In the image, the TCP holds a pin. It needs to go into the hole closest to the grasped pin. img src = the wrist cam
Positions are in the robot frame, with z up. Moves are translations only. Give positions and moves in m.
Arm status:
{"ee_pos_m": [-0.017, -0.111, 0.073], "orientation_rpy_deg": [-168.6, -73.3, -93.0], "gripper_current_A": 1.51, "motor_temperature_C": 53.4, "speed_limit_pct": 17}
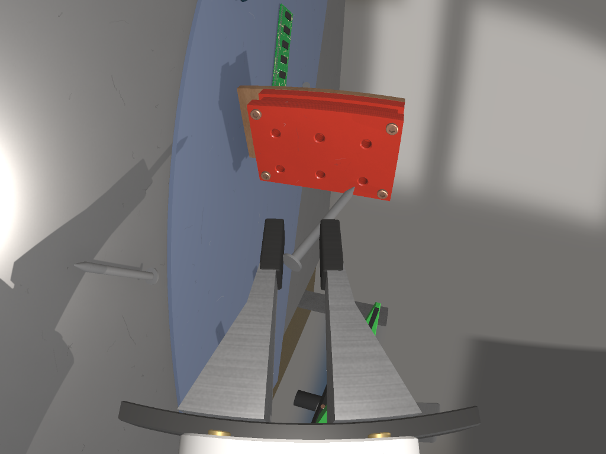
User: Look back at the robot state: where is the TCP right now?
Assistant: [-0.017, -0.111, 0.073]
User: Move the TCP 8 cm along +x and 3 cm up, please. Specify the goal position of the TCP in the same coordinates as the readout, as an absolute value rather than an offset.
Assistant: [0.063, -0.111, 0.103]
